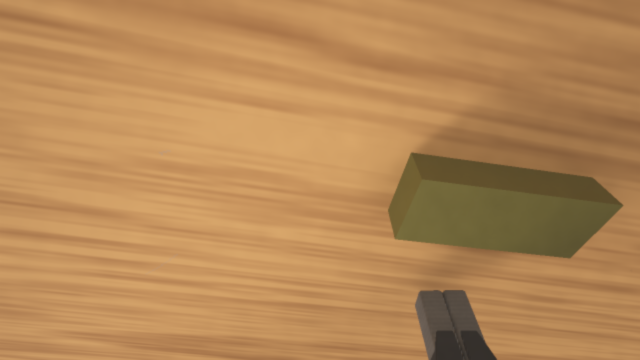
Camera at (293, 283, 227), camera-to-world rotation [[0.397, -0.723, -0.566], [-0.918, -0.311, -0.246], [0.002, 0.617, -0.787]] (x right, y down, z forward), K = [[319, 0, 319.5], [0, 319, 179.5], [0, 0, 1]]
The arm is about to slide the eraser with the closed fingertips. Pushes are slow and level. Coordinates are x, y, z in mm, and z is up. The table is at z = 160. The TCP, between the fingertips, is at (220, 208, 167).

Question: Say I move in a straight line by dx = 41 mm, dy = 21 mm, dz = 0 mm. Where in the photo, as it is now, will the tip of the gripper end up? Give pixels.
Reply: (470, 192)

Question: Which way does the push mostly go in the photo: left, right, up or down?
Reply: up

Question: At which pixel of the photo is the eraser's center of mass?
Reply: (494, 208)

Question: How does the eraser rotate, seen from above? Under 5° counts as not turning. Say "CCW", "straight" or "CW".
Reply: CW

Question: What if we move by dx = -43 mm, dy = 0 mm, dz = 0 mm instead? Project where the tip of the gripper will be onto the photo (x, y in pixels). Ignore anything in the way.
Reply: (375, 351)

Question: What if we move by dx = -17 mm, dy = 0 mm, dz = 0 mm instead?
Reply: (410, 321)
